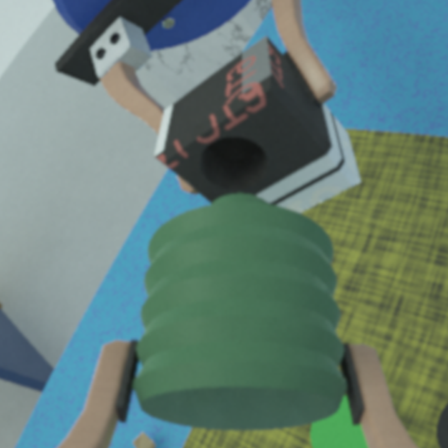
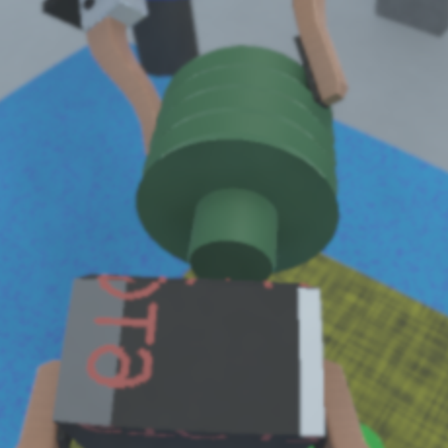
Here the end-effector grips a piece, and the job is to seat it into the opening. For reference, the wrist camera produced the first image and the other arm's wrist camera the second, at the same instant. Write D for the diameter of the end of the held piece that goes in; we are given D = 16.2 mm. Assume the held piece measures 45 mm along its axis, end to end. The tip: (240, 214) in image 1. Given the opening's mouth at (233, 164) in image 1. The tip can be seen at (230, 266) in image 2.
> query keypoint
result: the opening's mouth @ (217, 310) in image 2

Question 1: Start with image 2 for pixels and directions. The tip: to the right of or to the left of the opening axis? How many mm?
right, 2.1 mm

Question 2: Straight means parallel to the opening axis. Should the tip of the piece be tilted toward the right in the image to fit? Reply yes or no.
yes

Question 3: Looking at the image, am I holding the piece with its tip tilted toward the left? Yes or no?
Yes

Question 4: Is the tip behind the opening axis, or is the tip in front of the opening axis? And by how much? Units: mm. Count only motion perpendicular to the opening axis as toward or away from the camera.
behind, 5.4 mm

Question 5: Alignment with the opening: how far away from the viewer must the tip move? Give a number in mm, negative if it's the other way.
-5.4

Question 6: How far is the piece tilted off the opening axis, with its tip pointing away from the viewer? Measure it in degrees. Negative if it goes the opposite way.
-6.7

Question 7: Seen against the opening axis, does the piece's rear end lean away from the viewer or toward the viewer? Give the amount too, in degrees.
away, 6.7 degrees
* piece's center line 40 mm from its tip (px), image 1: (239, 386)
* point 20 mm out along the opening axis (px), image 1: (232, 225)
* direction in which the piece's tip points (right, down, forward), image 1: [0.03, -0.86, 0.51]
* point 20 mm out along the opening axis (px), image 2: (220, 210)
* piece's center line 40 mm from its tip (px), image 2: (245, 125)
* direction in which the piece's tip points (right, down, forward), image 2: [-0.15, 0.81, -0.56]
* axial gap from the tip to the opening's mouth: 11.3 mm
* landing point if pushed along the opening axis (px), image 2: (229, 324)
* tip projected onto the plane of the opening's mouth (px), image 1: (240, 182)

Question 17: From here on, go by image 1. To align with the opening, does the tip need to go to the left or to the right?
left

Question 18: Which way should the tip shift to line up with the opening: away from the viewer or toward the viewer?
toward

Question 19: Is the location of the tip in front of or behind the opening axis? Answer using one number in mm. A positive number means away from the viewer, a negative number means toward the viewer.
5.6
